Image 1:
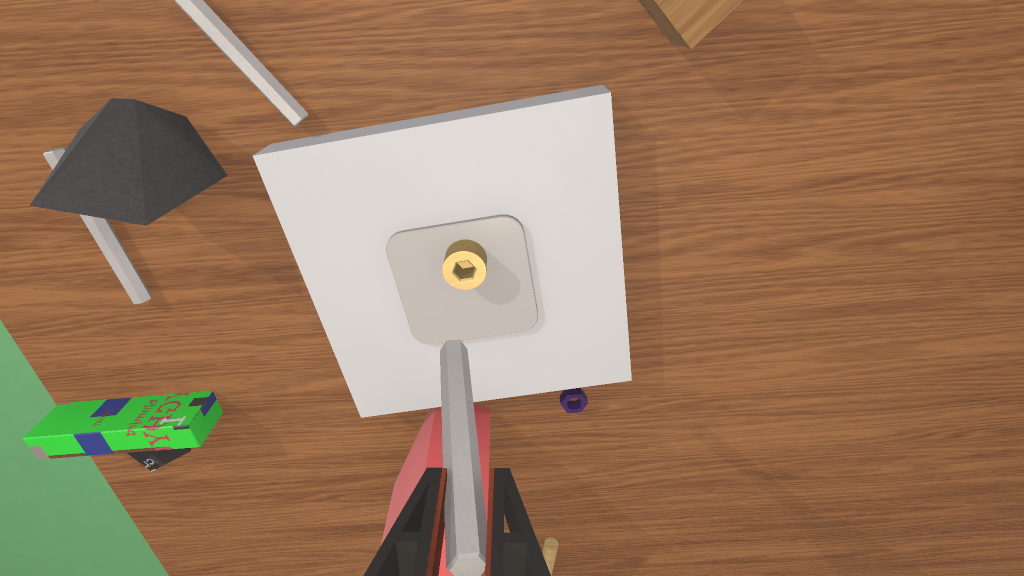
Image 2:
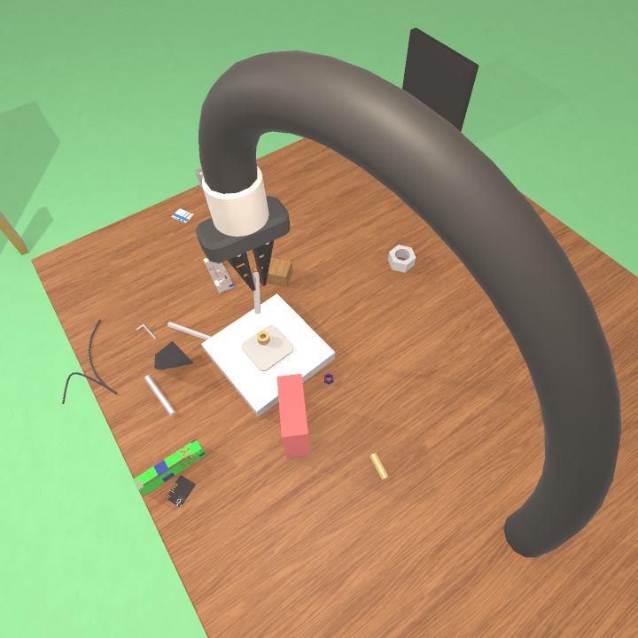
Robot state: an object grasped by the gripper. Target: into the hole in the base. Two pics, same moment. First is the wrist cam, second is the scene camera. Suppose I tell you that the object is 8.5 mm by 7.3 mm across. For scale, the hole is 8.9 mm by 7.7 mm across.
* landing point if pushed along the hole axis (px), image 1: (465, 264)
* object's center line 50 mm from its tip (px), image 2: (256, 286)
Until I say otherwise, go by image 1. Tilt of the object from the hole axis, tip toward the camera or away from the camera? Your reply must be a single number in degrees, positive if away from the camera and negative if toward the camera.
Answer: 3
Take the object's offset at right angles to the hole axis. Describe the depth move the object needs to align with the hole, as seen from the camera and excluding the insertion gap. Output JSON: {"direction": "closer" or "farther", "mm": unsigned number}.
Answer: {"direction": "farther", "mm": 2.8}
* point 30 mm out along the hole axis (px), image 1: (458, 309)
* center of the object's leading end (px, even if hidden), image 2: (257, 312)
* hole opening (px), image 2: (263, 336)
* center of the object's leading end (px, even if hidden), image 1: (453, 349)
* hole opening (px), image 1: (464, 270)
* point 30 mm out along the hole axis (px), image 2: (260, 324)
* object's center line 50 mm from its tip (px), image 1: (462, 473)
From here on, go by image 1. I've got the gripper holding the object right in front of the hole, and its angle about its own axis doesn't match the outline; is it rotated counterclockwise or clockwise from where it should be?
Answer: It's rotated 11° clockwise from where it should be.
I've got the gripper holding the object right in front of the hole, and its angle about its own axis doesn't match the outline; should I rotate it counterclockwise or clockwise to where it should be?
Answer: Rotate it 11° counterclockwise.
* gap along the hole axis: 57.5 mm
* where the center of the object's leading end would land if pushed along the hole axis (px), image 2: (262, 334)
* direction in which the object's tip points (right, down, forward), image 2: [-0.08, 0.62, 0.78]
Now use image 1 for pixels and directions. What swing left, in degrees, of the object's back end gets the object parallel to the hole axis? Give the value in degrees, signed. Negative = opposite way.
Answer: 7
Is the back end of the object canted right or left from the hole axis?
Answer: right
